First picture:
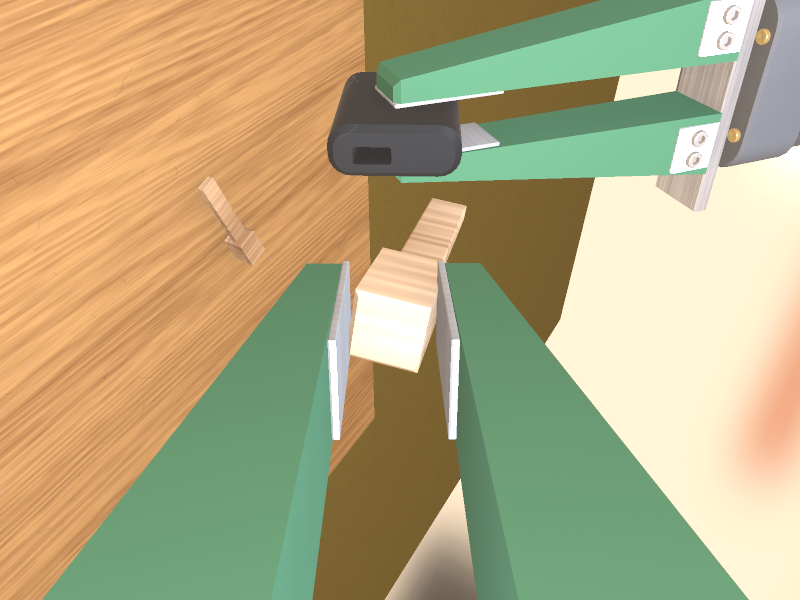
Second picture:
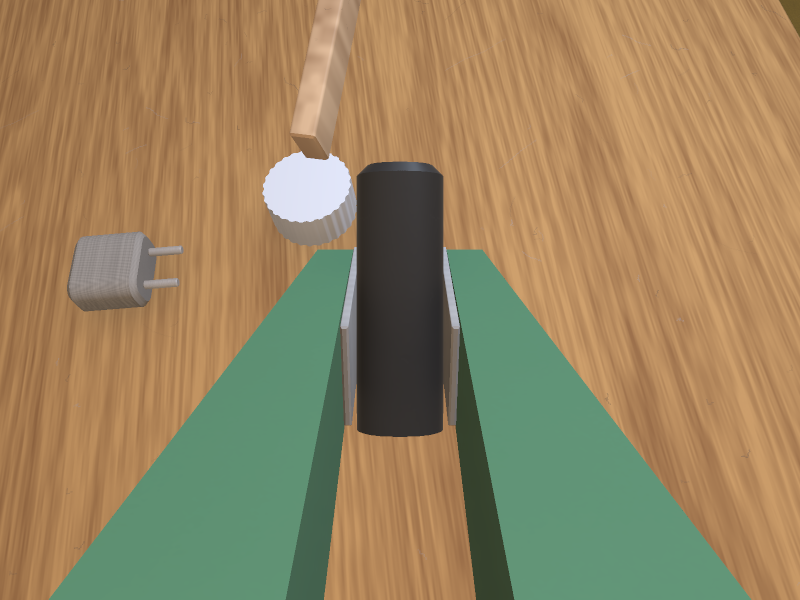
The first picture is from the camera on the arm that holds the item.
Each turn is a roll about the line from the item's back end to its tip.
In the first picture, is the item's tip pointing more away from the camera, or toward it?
away

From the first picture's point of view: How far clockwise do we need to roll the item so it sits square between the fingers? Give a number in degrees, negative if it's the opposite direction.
-9

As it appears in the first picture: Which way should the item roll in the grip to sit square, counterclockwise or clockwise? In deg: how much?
9° counterclockwise
